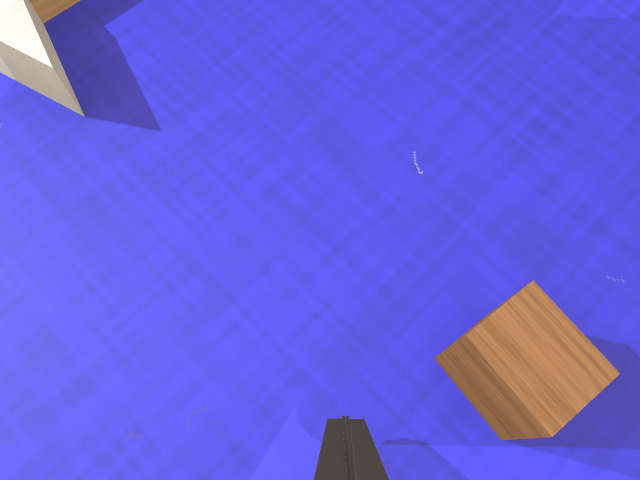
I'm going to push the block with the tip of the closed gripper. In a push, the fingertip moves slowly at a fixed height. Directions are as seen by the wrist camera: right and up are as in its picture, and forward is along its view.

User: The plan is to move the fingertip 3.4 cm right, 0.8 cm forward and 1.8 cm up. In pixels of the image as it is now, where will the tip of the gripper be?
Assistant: (469, 358)

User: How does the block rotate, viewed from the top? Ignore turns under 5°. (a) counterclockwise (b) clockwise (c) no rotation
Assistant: b
